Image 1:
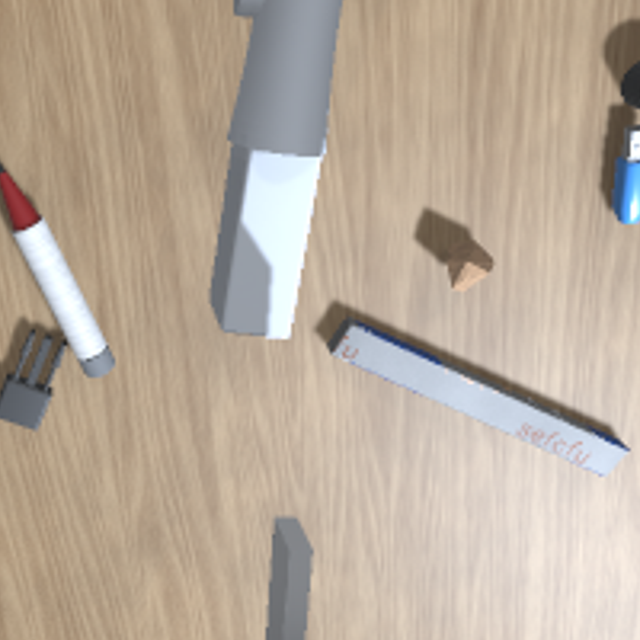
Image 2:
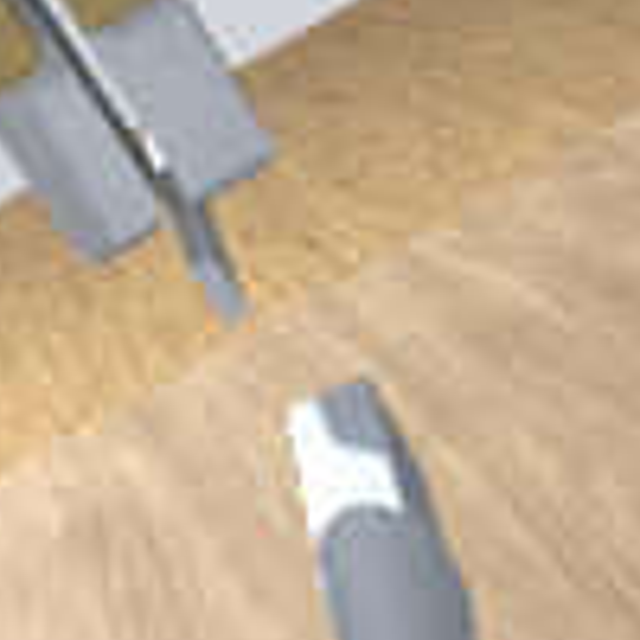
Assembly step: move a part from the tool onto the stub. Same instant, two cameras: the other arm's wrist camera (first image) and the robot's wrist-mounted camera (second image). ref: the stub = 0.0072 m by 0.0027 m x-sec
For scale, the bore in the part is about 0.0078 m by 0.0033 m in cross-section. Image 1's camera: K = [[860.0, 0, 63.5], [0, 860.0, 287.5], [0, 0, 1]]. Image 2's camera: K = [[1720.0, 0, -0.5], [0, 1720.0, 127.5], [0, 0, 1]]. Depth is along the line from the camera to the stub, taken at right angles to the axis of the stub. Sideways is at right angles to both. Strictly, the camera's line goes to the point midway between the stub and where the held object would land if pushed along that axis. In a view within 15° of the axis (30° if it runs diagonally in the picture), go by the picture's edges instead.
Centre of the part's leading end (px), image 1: (246, 319)
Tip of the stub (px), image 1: (292, 532)
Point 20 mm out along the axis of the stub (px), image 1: (305, 370)
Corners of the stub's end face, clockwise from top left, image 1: (273, 516), (296, 516), (313, 550), (289, 550)
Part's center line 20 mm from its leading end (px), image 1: (274, 145)
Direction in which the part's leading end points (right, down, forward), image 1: [-0.09, 0.95, 0.28]
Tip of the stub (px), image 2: (220, 292)
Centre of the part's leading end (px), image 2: (356, 443)
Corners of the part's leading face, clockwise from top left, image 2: (285, 408), (367, 371), (426, 477), (346, 512)
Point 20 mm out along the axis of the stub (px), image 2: (257, 394)
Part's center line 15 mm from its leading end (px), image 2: (384, 550)
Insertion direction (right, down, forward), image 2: [-0.04, -0.36, 0.93]
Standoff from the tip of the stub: 23.8 mm
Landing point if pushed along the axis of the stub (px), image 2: (299, 316)
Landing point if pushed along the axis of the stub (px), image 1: (236, 503)
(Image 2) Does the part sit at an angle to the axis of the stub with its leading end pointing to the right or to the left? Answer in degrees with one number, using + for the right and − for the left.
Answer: +6
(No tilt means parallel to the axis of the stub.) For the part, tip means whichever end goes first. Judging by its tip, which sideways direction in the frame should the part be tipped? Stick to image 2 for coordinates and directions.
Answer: Left
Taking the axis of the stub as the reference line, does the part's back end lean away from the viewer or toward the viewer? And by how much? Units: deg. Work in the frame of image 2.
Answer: 0°
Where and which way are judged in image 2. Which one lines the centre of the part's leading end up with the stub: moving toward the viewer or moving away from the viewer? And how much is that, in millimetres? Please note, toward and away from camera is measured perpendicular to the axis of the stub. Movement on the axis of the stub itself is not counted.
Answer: 5.7 mm toward
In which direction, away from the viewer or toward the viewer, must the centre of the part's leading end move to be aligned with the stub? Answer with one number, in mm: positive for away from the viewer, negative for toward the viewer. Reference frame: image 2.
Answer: -5.7
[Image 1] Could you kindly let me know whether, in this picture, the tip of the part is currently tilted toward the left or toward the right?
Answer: The tip is tilted toward the left.
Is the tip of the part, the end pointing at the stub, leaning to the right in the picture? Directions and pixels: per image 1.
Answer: No
